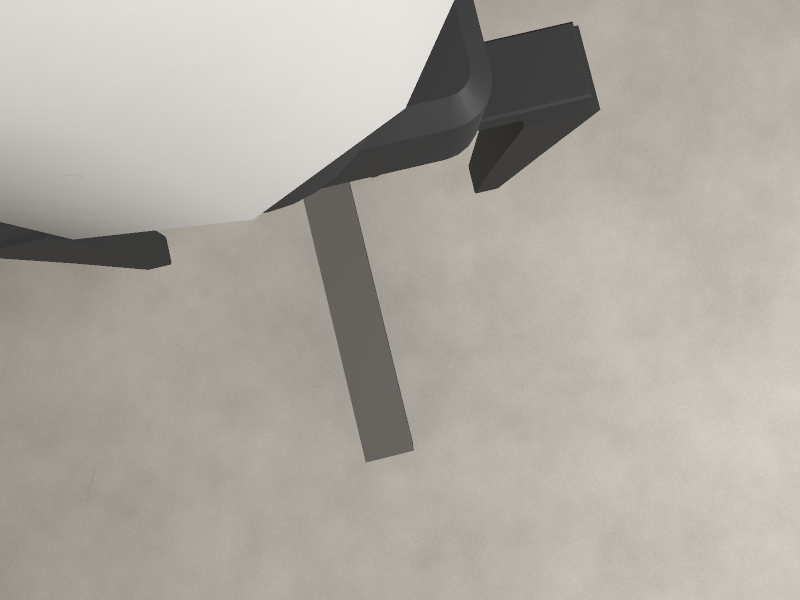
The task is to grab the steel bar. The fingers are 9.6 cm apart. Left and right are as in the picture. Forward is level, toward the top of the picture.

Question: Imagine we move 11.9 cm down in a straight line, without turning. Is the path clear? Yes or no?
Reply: No
